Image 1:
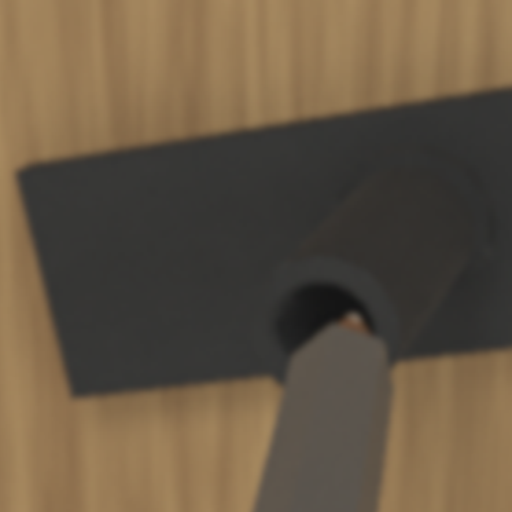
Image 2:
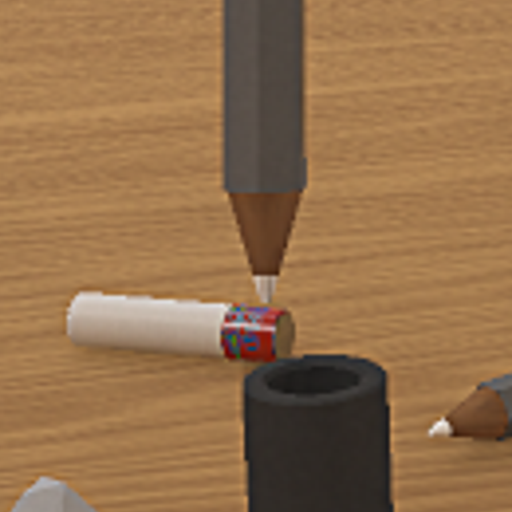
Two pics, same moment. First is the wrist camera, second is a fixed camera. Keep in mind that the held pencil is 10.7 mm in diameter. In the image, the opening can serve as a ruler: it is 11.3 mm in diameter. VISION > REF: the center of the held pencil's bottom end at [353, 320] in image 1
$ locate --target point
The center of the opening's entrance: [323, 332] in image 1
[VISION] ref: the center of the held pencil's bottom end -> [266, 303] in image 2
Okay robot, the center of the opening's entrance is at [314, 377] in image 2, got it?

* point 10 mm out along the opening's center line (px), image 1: [299, 361]
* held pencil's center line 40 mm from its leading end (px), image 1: [320, 493]
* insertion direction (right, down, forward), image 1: [0.28, -0.31, 0.91]
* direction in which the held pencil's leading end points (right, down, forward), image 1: [0.11, -0.38, 0.92]
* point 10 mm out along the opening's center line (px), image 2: [310, 297]
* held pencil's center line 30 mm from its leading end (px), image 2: [264, 56]
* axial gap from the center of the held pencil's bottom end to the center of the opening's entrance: 8.2 mm
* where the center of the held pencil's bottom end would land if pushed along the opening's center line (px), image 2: [269, 367]
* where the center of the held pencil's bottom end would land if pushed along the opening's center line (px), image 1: [371, 297]
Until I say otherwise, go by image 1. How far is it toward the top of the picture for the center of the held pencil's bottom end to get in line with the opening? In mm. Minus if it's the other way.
-4.6
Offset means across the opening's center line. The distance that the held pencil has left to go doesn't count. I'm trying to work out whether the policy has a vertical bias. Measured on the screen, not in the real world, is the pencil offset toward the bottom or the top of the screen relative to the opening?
Top
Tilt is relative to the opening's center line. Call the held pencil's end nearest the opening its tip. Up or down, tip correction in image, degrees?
Down 4.0°
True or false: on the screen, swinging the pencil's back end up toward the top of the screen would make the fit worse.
False
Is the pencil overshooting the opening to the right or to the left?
right
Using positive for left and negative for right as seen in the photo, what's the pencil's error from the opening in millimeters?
-5.4 mm
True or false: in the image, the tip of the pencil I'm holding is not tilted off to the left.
False
